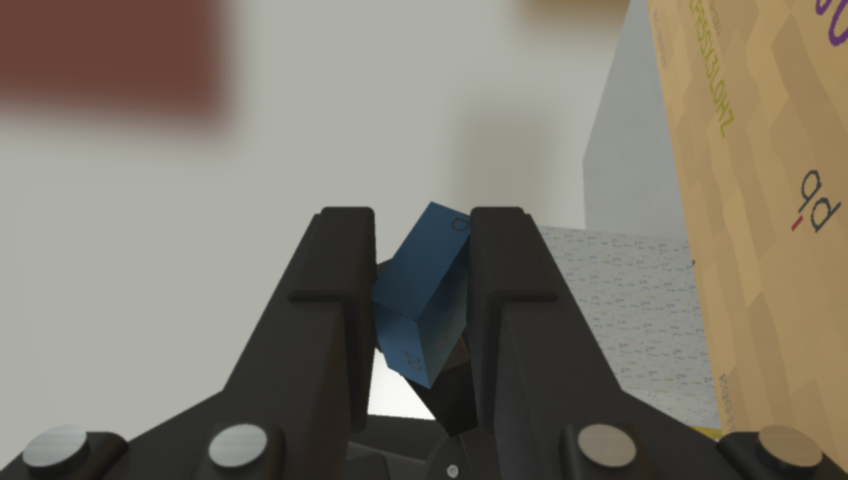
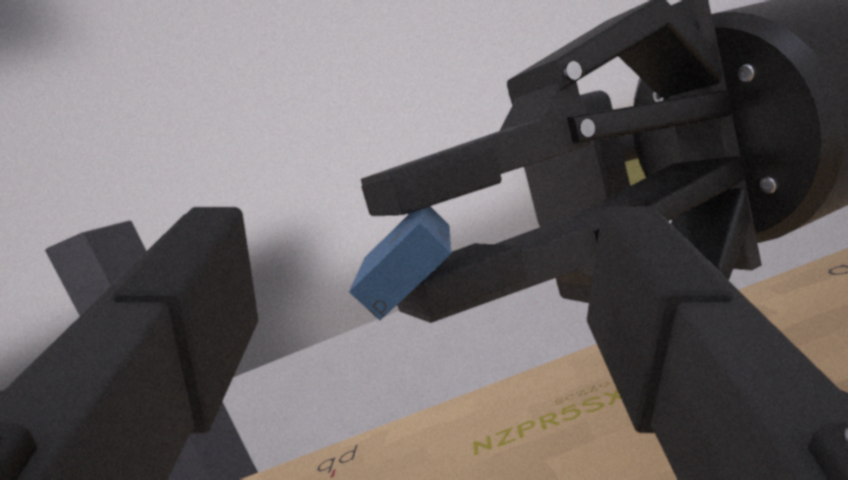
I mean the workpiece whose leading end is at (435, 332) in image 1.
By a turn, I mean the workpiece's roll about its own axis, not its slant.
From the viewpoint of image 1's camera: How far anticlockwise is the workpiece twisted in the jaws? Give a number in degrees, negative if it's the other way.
-29
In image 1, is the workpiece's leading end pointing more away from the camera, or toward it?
away
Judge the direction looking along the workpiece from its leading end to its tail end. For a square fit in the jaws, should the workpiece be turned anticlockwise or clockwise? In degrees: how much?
29° clockwise
